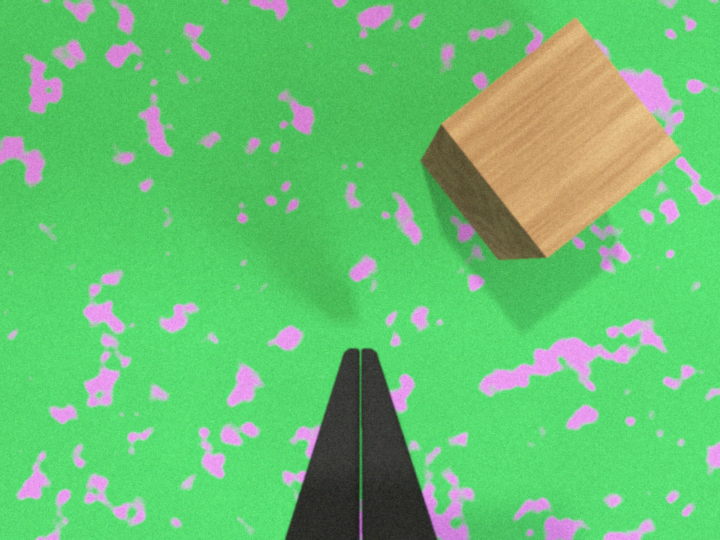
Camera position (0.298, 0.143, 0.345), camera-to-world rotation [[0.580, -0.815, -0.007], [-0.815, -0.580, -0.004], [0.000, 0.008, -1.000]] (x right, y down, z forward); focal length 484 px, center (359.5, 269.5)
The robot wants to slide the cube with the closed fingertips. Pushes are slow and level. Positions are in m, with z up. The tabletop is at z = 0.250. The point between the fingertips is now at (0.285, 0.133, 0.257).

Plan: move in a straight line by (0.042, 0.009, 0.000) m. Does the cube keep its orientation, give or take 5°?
No.

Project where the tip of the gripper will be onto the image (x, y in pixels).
(452, 136)

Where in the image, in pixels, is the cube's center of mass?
(531, 157)

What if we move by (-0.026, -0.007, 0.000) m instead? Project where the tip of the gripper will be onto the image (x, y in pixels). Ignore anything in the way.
(309, 493)
